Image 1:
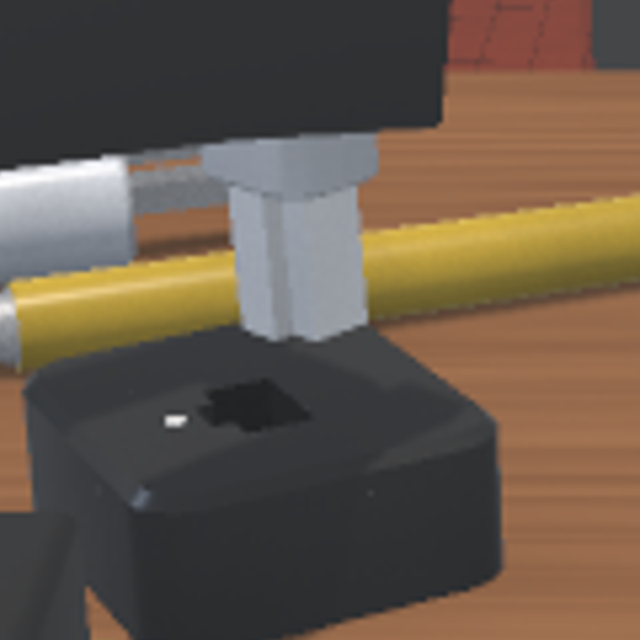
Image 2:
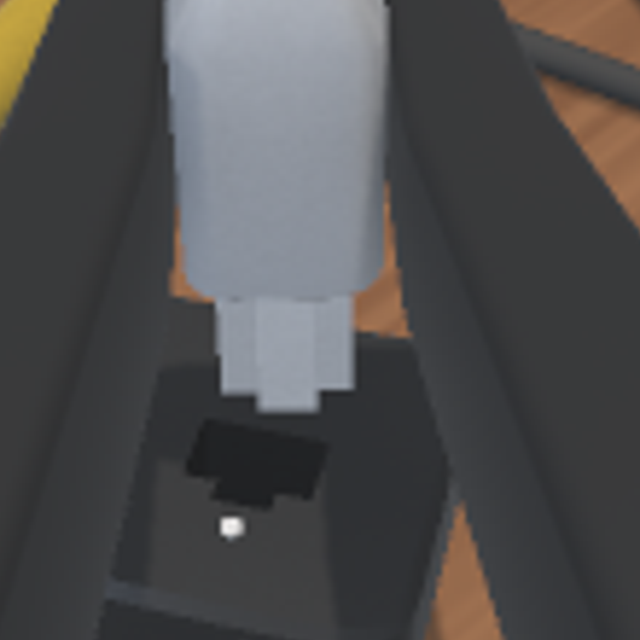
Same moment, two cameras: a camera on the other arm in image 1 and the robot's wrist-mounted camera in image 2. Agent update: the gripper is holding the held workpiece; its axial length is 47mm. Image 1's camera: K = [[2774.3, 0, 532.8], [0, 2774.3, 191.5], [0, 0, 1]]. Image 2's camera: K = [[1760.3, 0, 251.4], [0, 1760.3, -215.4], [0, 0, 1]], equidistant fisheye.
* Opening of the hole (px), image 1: (258, 405)
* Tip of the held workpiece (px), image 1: (303, 320)
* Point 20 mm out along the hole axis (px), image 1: (245, 212)
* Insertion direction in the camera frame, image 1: [0.03, 0.95, 0.31]
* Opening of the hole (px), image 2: (256, 458)
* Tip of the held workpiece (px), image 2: (286, 366)
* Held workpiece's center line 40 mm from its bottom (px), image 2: (276, 22)
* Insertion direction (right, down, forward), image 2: [0.02, 0.87, 0.48]
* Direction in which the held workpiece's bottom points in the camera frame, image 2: [0.03, 0.86, 0.50]
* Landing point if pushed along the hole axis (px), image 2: (286, 425)
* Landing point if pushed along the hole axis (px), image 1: (308, 400)
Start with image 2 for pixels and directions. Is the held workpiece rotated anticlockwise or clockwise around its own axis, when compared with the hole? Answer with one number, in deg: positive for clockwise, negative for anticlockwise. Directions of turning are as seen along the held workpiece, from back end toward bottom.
-16
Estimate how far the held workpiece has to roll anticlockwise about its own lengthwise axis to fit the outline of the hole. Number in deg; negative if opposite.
-16
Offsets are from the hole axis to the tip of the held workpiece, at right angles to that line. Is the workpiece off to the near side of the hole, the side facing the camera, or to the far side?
far
